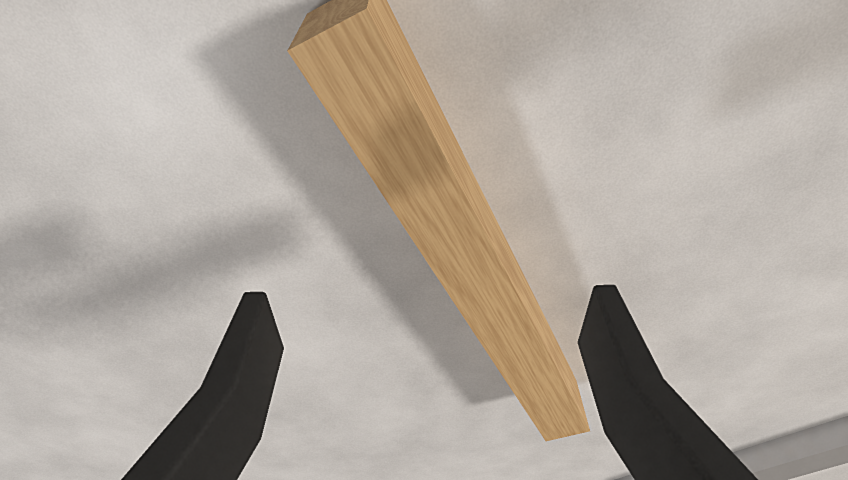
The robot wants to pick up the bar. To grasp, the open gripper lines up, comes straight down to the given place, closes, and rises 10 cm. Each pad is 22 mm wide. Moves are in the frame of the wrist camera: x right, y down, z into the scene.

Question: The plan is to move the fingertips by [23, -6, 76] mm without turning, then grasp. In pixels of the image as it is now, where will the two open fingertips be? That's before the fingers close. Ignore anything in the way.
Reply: [392, 274] and [582, 270]

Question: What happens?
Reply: It's held firmly, and lifts cleanly.
